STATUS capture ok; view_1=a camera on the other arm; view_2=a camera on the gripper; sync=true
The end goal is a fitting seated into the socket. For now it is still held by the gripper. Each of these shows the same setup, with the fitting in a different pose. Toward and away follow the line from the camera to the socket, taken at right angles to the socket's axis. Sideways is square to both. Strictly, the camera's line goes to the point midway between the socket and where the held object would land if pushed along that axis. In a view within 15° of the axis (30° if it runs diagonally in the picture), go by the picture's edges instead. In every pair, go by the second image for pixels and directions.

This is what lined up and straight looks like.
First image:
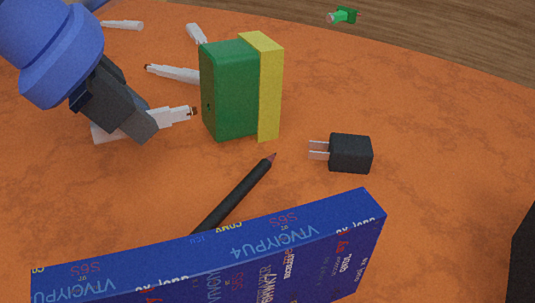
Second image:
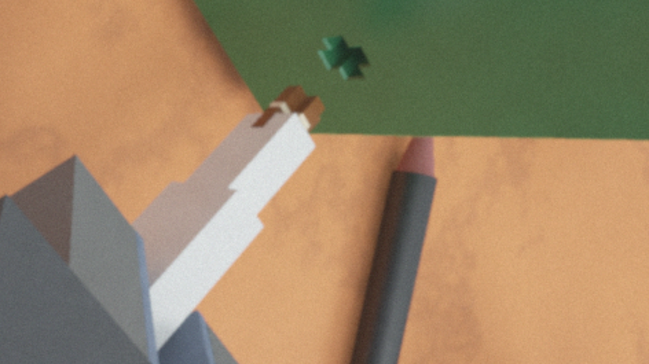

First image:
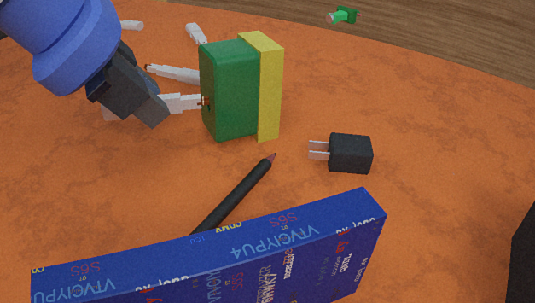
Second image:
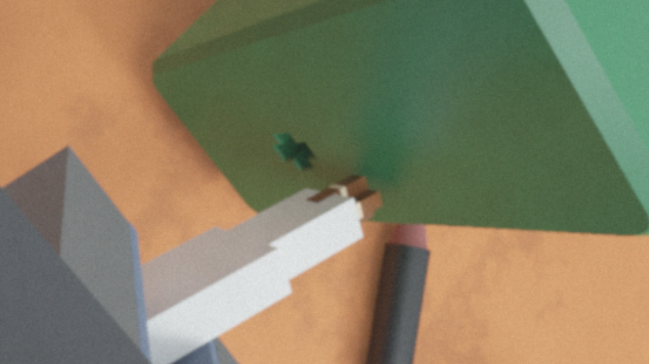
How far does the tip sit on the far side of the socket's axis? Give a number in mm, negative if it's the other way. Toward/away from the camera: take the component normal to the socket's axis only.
-5.2
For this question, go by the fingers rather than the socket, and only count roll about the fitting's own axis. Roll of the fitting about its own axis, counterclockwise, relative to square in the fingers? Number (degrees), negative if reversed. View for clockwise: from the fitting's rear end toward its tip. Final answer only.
1
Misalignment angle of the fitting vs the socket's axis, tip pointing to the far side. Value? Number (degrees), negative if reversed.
7
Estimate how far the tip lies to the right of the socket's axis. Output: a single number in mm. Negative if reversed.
11.5
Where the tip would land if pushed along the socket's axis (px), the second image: [371, 186]
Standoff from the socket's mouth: 1.8 mm

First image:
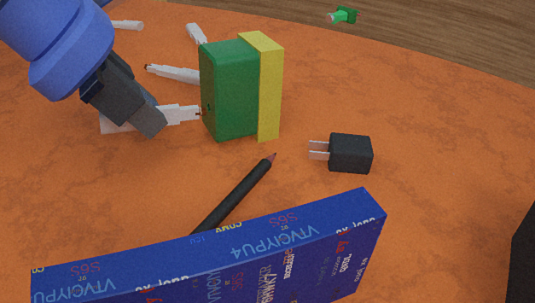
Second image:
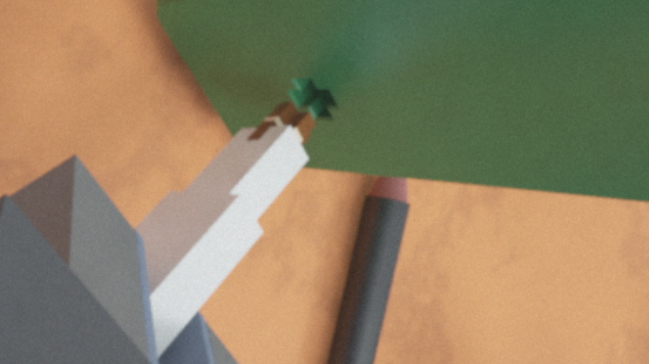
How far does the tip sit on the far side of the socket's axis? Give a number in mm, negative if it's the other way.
2.0
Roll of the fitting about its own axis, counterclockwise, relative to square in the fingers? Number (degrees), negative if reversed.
0
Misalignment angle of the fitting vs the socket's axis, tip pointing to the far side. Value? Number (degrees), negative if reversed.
6
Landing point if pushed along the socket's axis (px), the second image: [307, 105]
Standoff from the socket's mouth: 2.9 mm

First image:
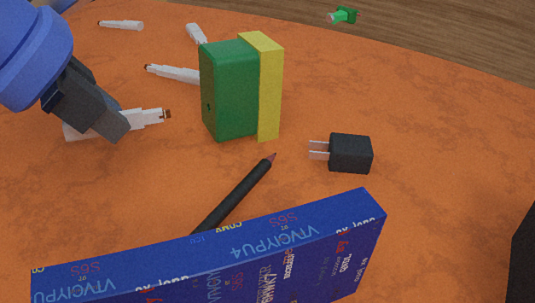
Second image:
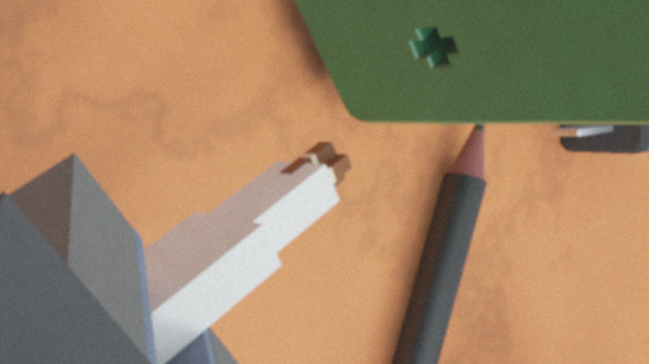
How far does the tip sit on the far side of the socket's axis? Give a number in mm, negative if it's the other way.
-1.8
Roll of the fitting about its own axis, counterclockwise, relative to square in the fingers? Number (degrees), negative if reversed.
0
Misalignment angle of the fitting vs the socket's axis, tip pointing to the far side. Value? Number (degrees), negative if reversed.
4
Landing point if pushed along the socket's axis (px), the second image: [446, 46]
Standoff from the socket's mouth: 29.6 mm

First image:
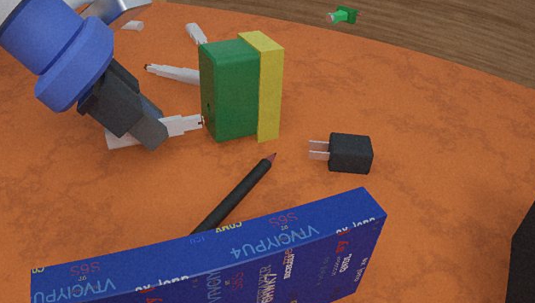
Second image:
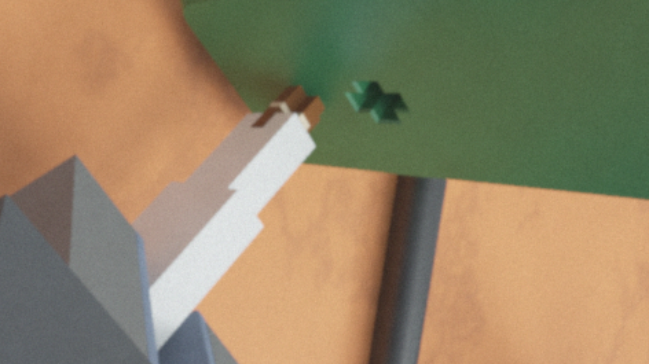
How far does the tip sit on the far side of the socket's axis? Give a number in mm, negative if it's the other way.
7.4
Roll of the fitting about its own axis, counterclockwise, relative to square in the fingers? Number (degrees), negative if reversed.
0
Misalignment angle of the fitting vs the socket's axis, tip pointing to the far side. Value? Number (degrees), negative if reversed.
3
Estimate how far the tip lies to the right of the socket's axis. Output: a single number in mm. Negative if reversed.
-7.8
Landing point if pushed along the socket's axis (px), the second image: [306, 99]
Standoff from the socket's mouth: 0.5 mm

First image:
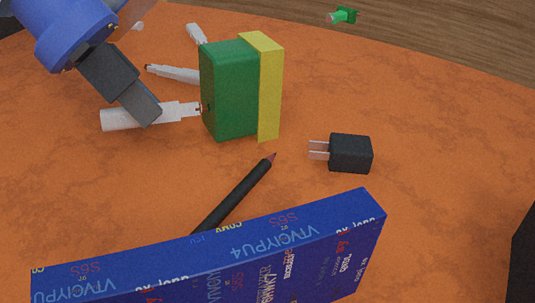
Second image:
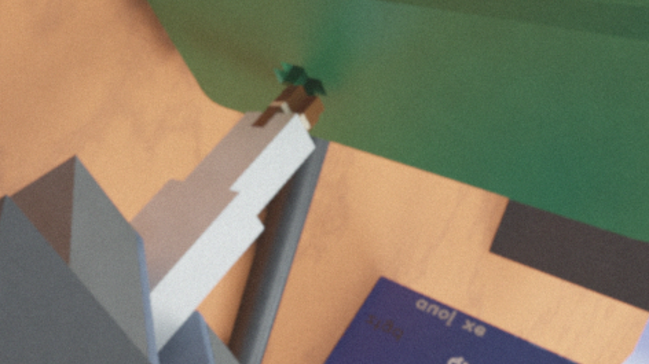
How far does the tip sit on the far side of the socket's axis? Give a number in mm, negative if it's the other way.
0.3
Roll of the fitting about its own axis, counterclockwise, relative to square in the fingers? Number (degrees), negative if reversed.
-4
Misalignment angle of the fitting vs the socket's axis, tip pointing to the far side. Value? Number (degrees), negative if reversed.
9
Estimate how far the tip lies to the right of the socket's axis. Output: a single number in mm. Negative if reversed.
2.1
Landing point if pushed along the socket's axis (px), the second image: [312, 90]
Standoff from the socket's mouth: 2.0 mm
